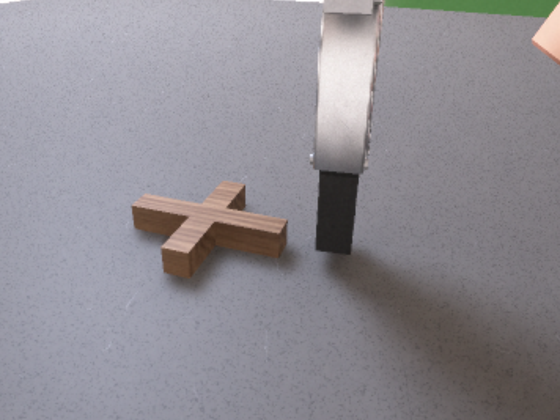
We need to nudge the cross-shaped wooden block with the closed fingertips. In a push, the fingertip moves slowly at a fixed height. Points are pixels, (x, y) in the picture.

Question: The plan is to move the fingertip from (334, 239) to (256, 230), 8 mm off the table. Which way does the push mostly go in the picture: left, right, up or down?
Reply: left

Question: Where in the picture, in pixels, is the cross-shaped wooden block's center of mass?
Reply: (208, 224)

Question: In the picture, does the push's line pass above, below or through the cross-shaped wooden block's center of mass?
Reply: Through it

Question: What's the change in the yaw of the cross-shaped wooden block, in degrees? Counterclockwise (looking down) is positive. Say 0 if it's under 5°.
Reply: 0
